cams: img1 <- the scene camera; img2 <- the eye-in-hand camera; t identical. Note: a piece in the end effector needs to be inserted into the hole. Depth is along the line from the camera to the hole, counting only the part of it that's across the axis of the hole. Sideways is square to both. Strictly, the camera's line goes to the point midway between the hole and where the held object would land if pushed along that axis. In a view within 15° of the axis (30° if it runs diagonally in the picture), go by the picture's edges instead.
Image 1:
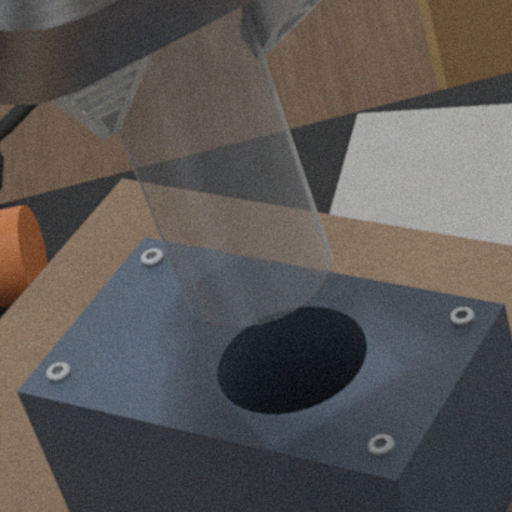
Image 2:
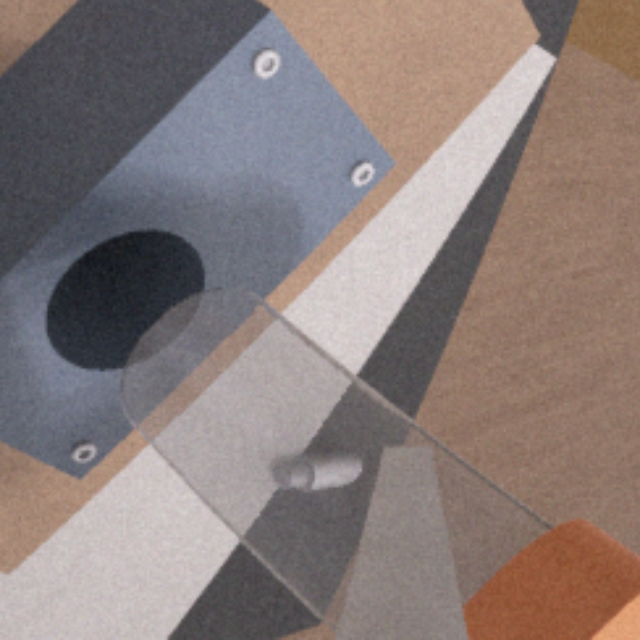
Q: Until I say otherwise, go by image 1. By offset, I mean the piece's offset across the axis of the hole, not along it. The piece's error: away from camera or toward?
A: Away from the camera.
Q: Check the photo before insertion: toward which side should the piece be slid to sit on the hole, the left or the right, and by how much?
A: The right, 1.1 mm
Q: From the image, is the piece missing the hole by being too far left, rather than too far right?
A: Yes
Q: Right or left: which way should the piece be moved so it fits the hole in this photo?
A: right
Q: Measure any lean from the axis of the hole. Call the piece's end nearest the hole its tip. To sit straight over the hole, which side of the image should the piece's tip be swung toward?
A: Left
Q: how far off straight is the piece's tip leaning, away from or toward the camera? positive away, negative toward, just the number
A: -6°
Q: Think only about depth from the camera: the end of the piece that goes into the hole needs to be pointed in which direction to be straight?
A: Away from the camera
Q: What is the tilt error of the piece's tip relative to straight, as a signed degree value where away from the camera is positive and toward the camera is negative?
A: -6°
